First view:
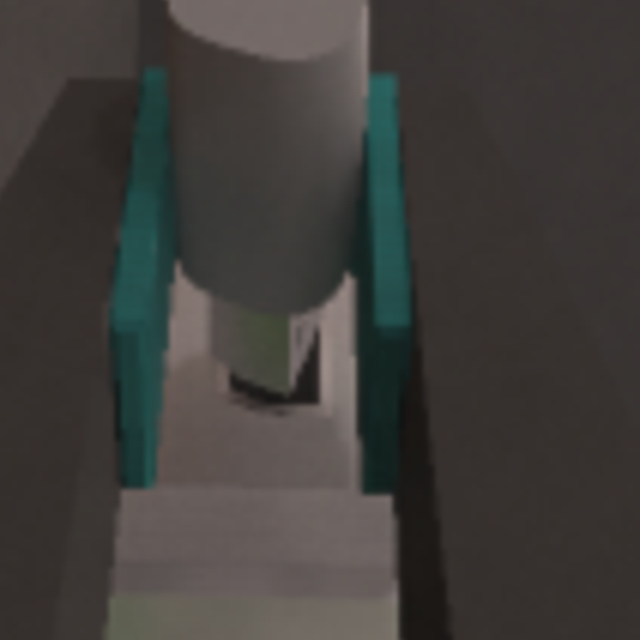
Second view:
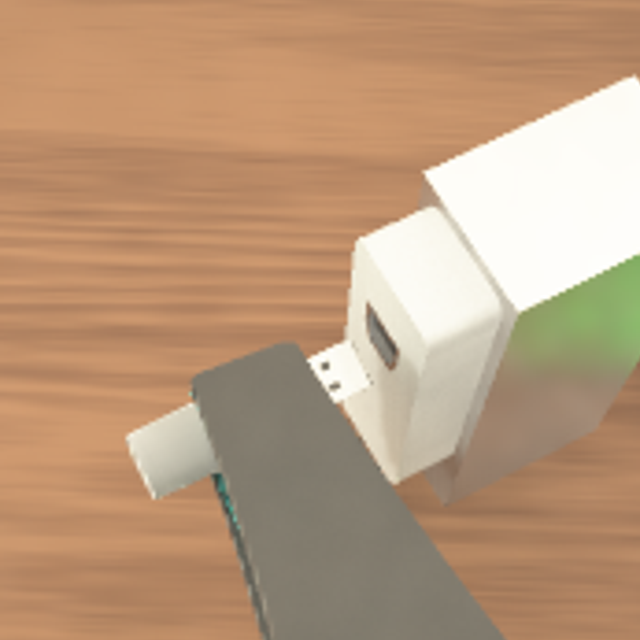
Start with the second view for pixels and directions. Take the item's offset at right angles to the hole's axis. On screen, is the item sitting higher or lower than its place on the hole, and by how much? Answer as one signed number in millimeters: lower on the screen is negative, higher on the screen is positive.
-2.0 mm
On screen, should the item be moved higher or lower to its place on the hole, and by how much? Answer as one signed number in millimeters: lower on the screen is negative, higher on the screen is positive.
+2.0 mm
